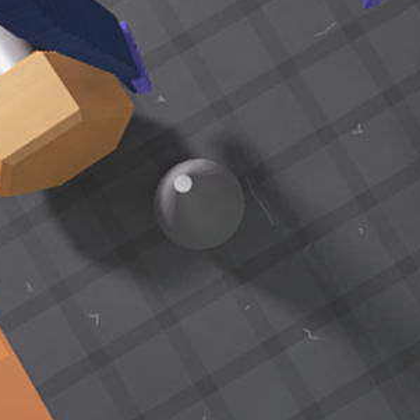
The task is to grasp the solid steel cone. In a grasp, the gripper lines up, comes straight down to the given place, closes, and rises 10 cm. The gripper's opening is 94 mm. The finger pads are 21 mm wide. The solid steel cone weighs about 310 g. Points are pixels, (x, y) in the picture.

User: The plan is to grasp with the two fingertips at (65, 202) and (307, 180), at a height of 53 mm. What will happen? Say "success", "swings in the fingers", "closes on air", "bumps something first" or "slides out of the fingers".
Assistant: success
